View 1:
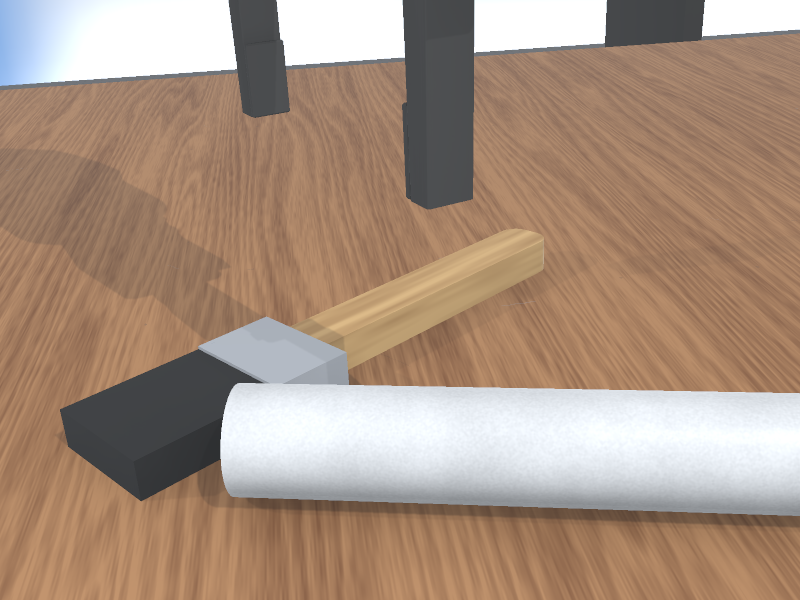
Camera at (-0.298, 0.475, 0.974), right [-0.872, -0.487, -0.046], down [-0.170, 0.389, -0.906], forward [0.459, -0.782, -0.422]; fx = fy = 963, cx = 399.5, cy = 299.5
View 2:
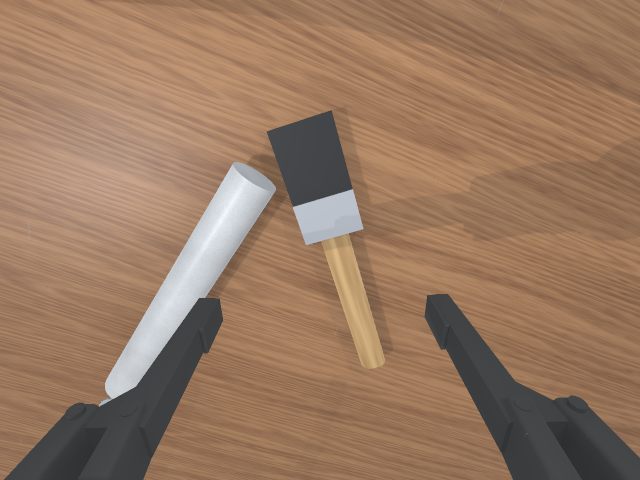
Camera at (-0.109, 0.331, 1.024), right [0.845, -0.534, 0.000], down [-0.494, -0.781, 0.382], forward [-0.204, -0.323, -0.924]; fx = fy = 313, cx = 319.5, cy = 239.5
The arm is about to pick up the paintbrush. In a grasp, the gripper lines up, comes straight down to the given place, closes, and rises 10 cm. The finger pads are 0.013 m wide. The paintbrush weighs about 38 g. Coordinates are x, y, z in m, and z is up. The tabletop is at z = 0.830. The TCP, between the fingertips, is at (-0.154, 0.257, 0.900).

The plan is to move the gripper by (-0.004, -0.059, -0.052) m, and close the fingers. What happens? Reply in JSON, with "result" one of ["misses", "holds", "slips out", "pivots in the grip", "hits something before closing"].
{"result": "misses"}
